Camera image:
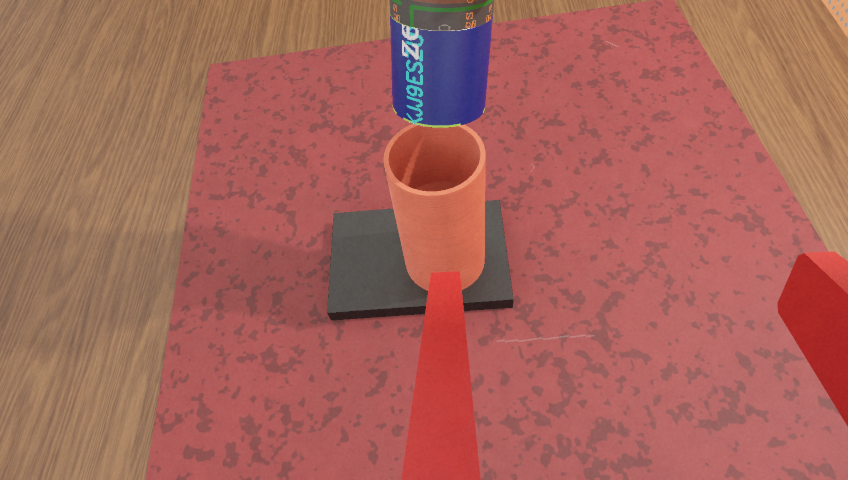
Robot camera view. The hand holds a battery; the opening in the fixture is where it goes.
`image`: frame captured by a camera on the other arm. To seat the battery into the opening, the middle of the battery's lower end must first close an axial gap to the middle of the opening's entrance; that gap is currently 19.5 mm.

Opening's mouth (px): [434, 155]
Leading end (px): [438, 106]
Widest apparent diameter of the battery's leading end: 92 px
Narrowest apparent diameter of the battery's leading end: 42 px
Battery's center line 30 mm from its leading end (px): [441, 20]
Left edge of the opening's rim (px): [388, 159]
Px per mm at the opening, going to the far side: 2.0
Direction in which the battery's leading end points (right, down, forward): [-0.01, 0.77, 0.64]
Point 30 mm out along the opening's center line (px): [427, 95]
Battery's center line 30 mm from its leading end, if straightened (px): [432, 34]
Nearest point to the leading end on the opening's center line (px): [430, 117]
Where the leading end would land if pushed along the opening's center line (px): [441, 143]
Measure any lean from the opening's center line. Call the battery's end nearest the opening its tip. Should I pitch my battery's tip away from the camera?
Yes.
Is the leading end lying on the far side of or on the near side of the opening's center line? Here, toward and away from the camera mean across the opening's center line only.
Far side
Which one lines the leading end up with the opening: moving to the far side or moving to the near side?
Near side
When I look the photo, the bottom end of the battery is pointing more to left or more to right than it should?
left
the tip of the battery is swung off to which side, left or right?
left
